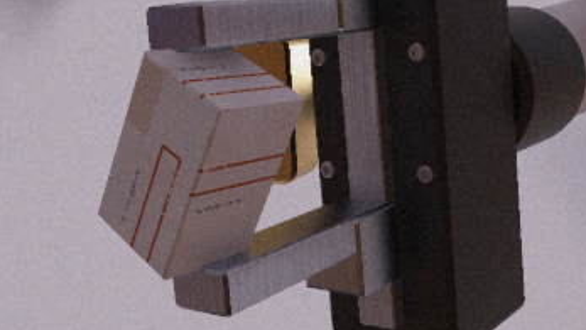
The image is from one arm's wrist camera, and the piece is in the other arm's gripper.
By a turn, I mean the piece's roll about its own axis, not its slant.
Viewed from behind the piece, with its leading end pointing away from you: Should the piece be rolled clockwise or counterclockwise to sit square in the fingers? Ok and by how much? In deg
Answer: 30° clockwise
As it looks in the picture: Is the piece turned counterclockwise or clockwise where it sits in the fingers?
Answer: Clockwise
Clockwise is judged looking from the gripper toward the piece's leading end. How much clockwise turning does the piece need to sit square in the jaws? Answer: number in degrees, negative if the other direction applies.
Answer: 30
